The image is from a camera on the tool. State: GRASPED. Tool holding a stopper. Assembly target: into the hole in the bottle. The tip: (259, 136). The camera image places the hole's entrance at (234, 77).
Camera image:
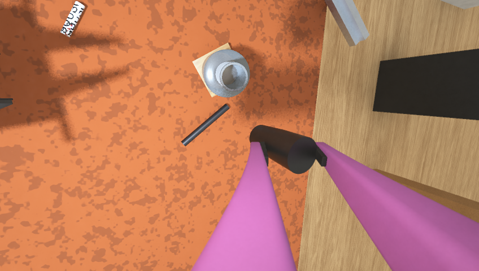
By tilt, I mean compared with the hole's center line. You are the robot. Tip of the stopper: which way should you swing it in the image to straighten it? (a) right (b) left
a
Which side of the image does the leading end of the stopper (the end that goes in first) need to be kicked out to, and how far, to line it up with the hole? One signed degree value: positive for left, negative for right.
-18°
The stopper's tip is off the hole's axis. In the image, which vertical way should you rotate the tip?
Up
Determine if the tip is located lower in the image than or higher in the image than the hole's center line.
Lower
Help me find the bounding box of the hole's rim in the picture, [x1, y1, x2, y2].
[222, 64, 245, 89]
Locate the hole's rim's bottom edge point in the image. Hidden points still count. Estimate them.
(234, 89)
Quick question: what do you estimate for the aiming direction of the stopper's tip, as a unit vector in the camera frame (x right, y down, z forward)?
[-0.47, -0.24, 0.85]
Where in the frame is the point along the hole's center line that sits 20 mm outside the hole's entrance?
(238, 79)
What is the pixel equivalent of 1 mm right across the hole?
1.2
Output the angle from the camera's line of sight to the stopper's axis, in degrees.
37 degrees
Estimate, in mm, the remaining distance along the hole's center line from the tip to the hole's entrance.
Hard to tell when looking along the axis: about 42 to 62 mm. A side view would help.
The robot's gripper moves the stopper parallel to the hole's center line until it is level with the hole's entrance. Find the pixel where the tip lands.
(245, 119)
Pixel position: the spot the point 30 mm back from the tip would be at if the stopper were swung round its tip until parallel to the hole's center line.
(274, 154)
